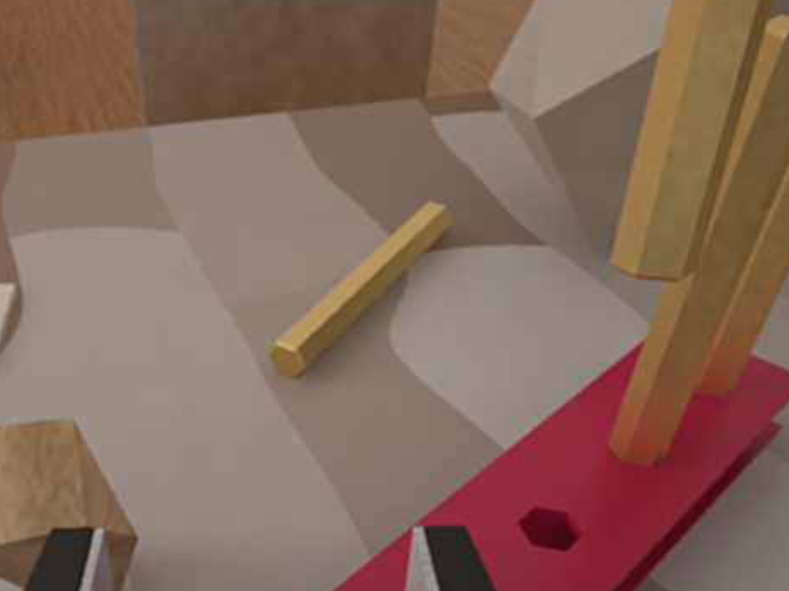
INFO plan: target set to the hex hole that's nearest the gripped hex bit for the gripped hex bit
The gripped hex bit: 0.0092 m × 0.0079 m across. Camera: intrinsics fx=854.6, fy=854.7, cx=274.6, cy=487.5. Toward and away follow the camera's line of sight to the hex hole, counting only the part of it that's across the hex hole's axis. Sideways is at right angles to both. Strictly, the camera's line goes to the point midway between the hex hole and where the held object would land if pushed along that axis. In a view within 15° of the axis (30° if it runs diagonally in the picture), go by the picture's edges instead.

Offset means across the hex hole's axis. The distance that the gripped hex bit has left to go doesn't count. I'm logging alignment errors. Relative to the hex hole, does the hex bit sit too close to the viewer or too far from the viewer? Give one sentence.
It sits too close to the viewer.
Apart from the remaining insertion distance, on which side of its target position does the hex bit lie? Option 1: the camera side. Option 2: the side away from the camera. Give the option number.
1
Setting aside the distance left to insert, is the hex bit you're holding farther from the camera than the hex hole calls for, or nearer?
Nearer
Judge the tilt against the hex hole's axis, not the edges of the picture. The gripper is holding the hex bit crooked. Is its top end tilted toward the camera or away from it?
away
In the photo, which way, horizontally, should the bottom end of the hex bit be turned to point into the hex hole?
Left
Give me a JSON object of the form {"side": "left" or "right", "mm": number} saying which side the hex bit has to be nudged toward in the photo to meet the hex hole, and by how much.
{"side": "left", "mm": 2}
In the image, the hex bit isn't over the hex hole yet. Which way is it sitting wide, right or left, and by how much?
Right, 2 mm
